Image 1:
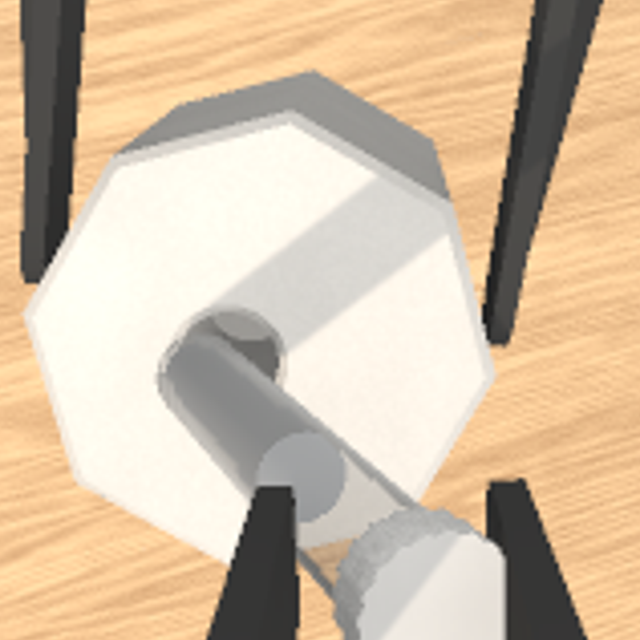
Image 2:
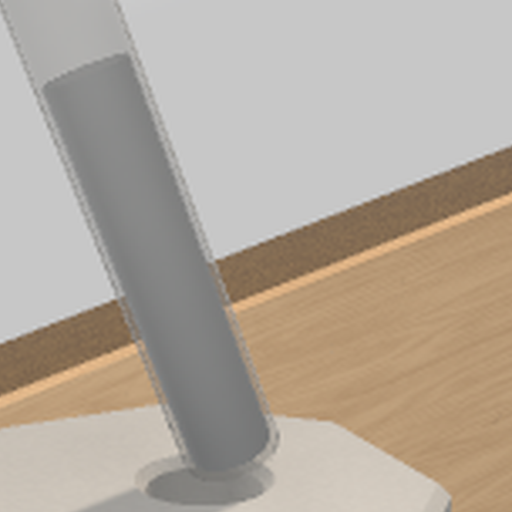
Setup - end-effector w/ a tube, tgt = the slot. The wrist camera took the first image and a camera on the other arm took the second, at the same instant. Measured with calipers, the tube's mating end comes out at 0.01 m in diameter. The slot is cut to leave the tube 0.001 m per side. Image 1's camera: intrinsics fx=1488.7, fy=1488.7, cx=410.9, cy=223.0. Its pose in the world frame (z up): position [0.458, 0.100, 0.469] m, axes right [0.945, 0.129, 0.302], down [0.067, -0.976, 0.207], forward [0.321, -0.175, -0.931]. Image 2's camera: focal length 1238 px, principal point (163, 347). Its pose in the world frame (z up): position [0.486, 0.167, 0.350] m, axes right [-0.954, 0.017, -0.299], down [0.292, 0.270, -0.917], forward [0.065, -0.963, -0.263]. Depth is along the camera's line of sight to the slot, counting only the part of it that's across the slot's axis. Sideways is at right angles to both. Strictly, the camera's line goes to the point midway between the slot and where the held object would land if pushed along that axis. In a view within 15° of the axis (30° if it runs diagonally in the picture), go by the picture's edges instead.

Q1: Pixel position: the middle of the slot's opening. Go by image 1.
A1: (227, 364)
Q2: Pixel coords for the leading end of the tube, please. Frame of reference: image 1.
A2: (197, 374)
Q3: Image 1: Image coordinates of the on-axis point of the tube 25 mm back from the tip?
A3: (254, 431)
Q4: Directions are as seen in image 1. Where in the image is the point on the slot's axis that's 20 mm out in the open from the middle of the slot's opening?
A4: (208, 416)
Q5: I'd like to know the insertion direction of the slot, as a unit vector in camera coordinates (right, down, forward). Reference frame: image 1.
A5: [-0.02, -0.18, 0.98]
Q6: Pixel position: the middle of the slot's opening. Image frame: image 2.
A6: (204, 478)
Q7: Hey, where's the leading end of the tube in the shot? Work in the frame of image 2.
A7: (235, 457)
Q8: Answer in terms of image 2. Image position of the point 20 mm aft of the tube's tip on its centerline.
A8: (166, 280)
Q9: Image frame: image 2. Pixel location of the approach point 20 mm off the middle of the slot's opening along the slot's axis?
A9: (202, 283)
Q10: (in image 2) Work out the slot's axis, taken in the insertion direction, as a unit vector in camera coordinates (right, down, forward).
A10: [0.02, 0.96, 0.27]
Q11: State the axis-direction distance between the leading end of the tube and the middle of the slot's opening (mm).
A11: 1.7
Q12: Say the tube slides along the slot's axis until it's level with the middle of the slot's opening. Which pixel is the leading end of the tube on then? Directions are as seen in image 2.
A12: (235, 473)
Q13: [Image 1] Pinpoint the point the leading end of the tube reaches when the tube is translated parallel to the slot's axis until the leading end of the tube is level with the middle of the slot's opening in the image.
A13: (199, 370)
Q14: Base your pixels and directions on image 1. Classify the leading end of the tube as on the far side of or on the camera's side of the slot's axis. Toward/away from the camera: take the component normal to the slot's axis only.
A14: Far side
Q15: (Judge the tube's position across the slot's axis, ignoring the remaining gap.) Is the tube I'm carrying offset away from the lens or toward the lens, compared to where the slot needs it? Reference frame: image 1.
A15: It's offset away from the lens.
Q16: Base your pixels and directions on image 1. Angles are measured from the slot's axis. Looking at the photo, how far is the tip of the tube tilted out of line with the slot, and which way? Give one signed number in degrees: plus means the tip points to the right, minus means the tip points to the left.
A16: -17.6°
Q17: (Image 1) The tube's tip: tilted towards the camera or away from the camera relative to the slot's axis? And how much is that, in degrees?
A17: 9.5° away
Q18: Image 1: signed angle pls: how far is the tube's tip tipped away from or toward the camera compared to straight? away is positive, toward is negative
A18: +9.5°
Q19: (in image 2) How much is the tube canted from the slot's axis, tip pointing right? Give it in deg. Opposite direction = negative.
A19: 19.1
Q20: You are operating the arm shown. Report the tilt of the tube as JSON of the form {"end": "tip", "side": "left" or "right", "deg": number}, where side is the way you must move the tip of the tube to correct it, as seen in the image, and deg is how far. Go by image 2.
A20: {"end": "tip", "side": "left", "deg": 19.1}
